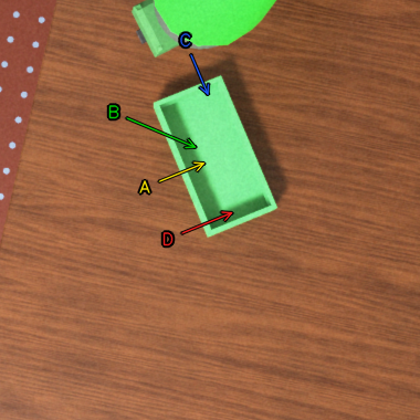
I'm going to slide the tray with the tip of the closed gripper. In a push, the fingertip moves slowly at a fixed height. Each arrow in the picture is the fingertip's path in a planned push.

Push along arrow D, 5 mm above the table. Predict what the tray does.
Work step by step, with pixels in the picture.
The push goes from [182, 233] to [231, 212].
In the picture, it goes mostly right.
The center of mass is at [214, 157].
The push's line passes below the center of mass.
Pushing right, below the center of mass, turns it counterclockwise.
Answer: It slides, and turns counterclockwise by about 20° (seen from above).
